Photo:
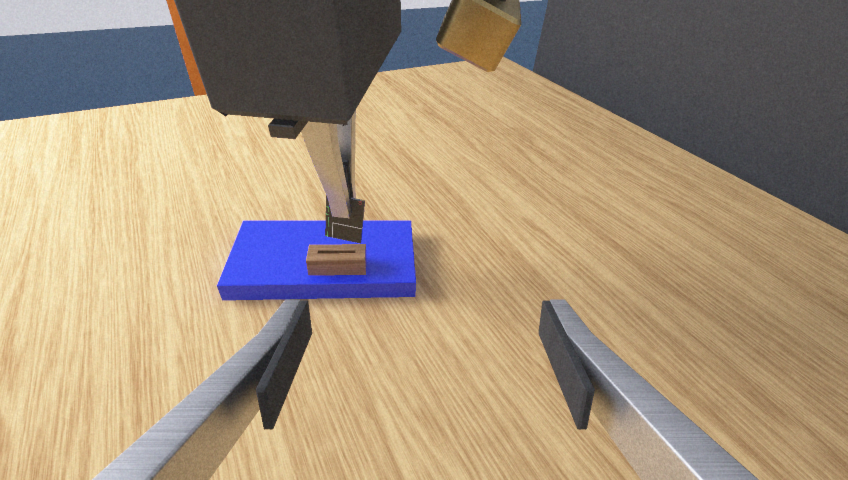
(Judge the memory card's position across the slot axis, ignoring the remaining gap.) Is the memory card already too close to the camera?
No
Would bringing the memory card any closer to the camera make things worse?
No
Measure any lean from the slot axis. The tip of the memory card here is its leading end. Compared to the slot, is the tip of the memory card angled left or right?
Left.
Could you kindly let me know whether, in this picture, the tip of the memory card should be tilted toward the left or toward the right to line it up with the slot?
The tip should be tilted toward the right.
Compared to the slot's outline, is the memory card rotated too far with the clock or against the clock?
with
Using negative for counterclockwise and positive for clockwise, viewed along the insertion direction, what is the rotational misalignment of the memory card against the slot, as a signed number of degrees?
+13°
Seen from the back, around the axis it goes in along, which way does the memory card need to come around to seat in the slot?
Counterclockwise
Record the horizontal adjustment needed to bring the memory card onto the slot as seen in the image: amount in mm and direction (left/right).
5 mm left
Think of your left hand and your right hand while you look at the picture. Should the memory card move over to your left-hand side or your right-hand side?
It should move over to the left-hand side.
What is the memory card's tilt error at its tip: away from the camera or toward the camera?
The tip is off by 4° toward the camera.
